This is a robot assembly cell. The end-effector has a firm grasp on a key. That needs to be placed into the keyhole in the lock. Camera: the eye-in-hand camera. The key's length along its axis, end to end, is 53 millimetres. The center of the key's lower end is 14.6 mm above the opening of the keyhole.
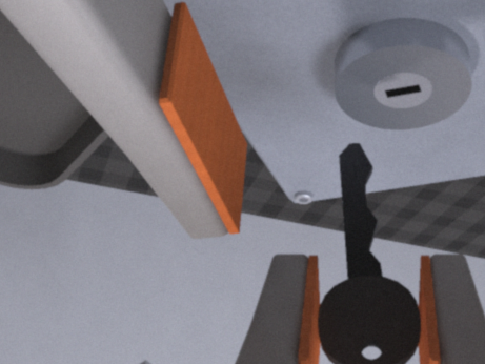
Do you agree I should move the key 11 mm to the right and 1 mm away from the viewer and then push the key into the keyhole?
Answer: Not yet. Swing the key's tail end 2.6 degrees to the left and 4.9 degrees away from the viewer, pivoting on its tip. Turn it 14.2 degrees anticlockwise, as seen from its tail end. Then make that move, and guide it straight in.
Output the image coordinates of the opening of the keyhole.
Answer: x=403, y=91
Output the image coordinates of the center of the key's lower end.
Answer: x=354, y=146
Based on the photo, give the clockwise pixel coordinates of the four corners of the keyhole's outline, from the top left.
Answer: x=384, y=90, x=419, y=84, x=421, y=91, x=387, y=97
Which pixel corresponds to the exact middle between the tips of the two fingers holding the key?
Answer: x=369, y=293
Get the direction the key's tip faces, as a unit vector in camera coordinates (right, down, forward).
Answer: [-0.07, -0.90, 0.44]
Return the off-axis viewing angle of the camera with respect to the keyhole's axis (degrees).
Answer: 53.9 degrees
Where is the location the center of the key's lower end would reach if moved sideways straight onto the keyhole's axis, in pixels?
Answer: x=406, y=146
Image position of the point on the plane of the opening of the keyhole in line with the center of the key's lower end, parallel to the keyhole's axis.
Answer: x=353, y=90
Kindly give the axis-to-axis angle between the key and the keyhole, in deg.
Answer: 5.5 degrees
